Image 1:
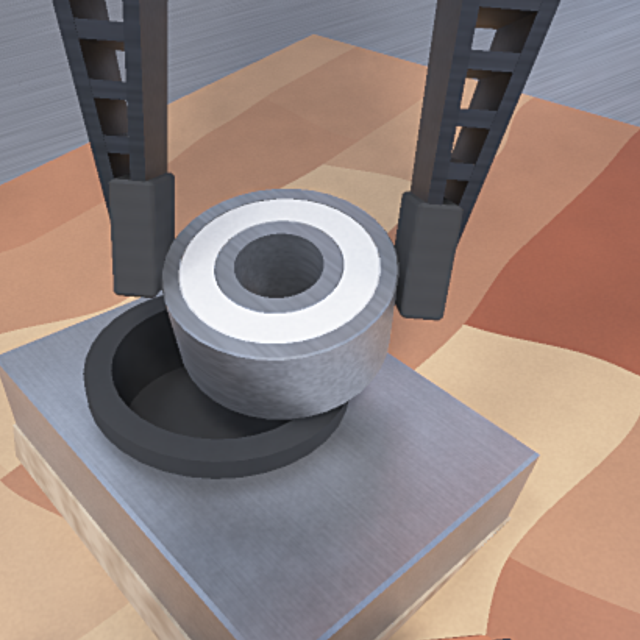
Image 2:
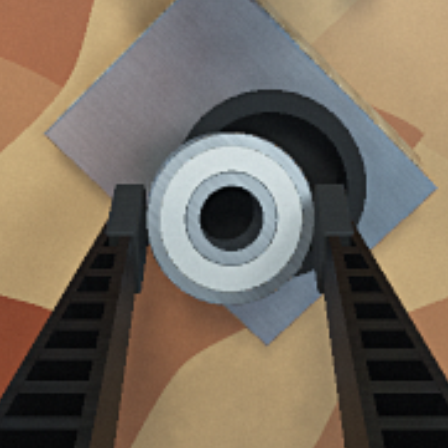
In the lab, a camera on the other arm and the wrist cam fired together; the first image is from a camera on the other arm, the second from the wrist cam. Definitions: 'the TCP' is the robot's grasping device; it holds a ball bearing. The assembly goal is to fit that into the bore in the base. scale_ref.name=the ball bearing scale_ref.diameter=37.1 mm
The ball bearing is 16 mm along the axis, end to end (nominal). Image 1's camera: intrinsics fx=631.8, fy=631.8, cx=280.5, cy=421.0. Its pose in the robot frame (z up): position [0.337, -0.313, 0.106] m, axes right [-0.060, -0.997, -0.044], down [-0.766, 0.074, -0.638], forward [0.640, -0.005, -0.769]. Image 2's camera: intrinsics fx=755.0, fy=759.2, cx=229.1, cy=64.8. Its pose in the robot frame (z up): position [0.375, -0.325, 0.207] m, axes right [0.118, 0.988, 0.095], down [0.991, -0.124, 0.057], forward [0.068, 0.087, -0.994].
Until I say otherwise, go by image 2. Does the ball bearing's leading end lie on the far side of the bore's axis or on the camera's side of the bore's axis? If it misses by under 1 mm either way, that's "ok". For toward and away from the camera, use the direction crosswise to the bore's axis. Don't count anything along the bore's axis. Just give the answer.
Far side
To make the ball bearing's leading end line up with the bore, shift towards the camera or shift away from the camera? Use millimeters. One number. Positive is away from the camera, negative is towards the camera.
-2.8
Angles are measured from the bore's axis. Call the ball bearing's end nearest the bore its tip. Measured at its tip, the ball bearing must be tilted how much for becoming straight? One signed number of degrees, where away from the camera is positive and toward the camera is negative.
-12.5°
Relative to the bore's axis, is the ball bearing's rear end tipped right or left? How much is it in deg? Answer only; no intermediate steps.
6.5° right
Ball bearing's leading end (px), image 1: [284, 330]
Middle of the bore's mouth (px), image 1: [220, 361]
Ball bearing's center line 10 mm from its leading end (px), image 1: [280, 290]
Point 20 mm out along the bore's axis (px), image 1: [218, 263]
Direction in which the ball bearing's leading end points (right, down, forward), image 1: [0.06, 0.53, 0.84]
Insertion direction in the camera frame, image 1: [-0.06, 0.70, 0.71]
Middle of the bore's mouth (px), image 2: [269, 188]
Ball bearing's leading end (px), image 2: [225, 210]
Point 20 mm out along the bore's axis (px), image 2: [274, 217]
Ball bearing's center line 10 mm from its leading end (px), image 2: [229, 215]
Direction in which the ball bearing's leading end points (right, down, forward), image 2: [-0.10, 0.07, 0.99]
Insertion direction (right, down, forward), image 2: [0.00, -0.15, 0.99]
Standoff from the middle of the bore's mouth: 5.2 mm
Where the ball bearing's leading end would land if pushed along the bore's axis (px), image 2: [225, 202]
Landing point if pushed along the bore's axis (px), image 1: [282, 353]
